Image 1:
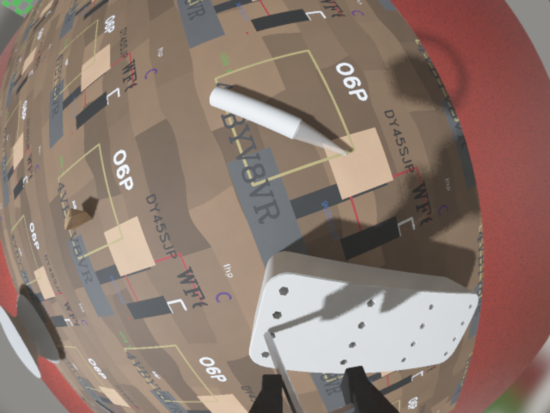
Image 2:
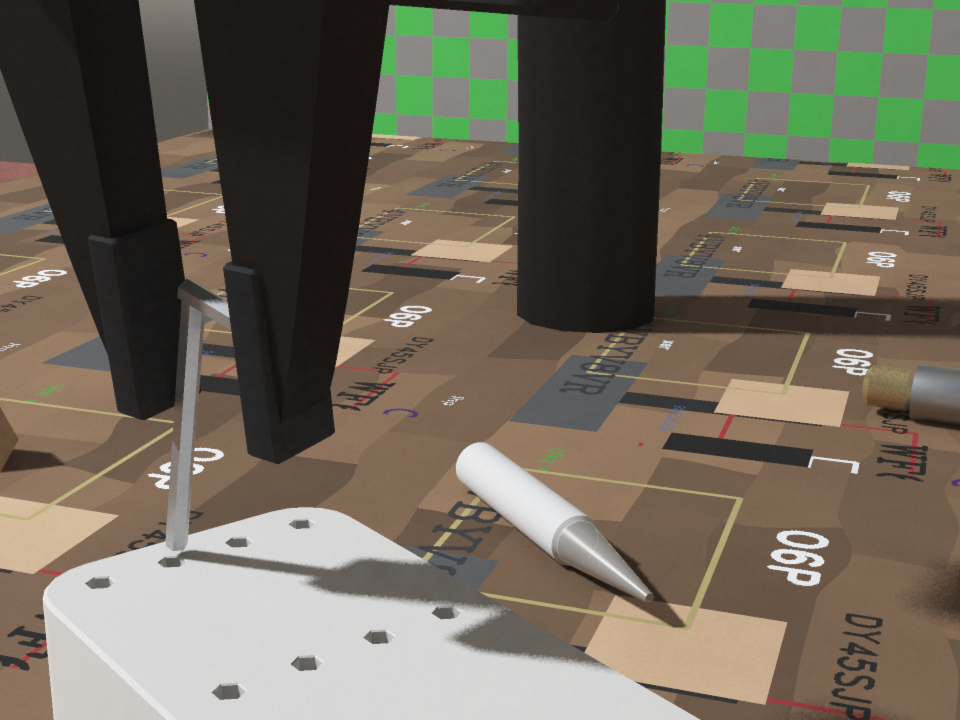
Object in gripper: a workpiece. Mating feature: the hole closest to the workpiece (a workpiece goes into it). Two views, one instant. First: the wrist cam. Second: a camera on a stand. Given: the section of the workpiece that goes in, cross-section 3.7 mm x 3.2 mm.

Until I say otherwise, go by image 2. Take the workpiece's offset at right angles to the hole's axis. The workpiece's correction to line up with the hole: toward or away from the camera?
Toward
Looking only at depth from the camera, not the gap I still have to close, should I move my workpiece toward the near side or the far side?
Toward the near side.
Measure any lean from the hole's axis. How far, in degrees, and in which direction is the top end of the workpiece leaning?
6° to the right
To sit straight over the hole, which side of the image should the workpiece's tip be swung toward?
Right
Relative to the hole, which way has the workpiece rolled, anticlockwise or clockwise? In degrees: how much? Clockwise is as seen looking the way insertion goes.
Anticlockwise, 14 deg
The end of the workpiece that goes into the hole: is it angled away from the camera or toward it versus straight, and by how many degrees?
Away from the camera, 15°
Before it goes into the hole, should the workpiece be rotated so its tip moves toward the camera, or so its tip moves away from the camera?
It should be rotated so its tip moves toward the camera.
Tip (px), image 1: x=267, y=334
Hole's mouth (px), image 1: x=271, y=336
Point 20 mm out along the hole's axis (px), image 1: x=270, y=366
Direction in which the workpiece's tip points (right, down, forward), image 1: [-0.24, -0.15, 0.96]
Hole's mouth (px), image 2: x=172, y=561
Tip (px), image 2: x=176, y=545
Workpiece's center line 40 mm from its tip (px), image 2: x=191, y=338
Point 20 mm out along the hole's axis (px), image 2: x=165, y=447
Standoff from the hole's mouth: 1 mm
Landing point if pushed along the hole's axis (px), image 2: x=176, y=553
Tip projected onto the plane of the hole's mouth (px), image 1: x=267, y=332
